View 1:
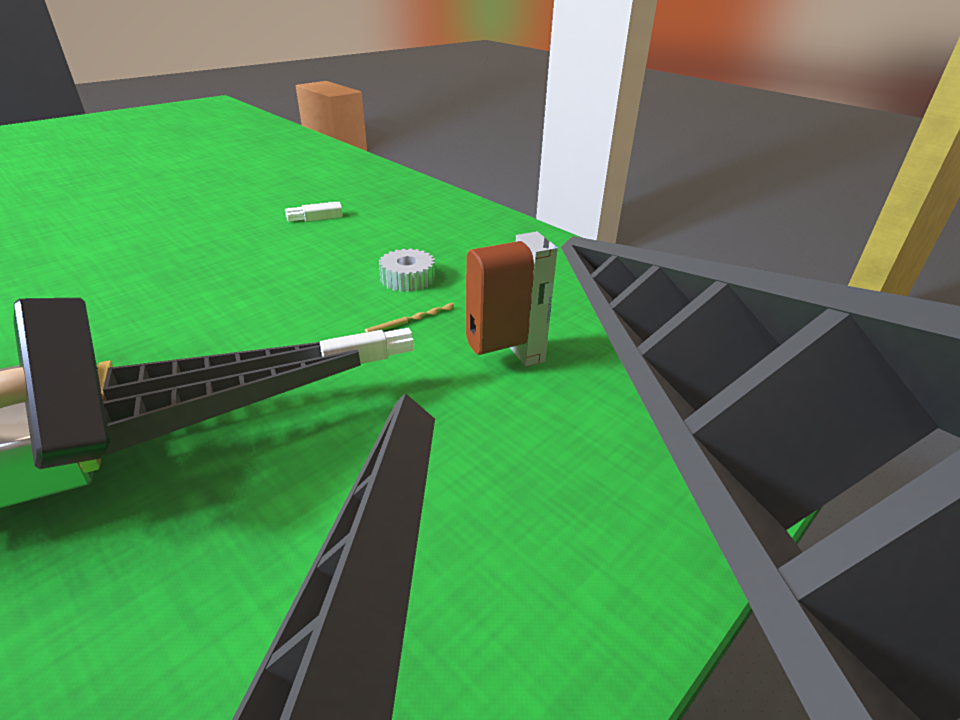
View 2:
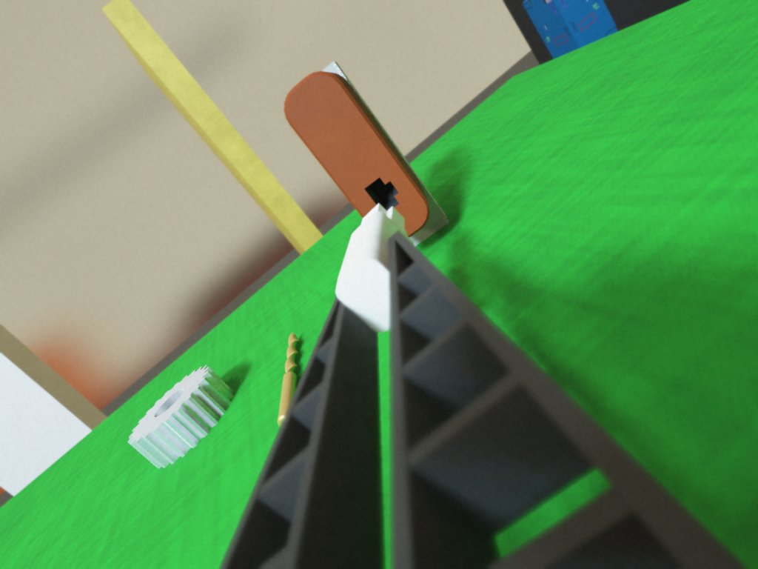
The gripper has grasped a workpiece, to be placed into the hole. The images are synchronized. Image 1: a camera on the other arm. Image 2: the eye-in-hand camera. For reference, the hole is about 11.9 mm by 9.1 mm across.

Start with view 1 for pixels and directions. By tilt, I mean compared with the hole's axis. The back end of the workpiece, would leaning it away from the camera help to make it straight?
No
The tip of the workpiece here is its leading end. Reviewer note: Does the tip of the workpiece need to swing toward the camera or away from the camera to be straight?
The tip needs to swing 2° away from the camera.
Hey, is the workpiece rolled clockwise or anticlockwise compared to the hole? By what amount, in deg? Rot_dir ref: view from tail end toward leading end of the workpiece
8 degrees anticlockwise
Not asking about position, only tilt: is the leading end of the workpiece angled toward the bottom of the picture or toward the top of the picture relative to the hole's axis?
Down
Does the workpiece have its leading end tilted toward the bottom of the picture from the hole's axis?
Yes
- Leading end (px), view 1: x=411, y=339
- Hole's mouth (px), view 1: x=472, y=324
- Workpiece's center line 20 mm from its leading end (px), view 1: x=376, y=345
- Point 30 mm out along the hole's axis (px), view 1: x=424, y=335
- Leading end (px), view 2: x=384, y=224
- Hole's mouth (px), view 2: x=381, y=196
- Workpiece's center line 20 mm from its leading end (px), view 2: x=382, y=247
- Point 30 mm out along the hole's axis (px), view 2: x=382, y=217
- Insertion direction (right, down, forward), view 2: [0.00, -0.38, 0.93]
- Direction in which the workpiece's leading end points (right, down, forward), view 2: [0.05, -0.40, 0.92]
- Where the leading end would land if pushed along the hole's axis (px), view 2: x=383, y=196
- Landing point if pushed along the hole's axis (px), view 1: x=472, y=325
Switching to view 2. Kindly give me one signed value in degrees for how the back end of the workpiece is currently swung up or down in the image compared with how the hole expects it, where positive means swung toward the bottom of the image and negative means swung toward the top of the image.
+2°
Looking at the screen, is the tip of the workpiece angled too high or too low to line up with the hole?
Too high
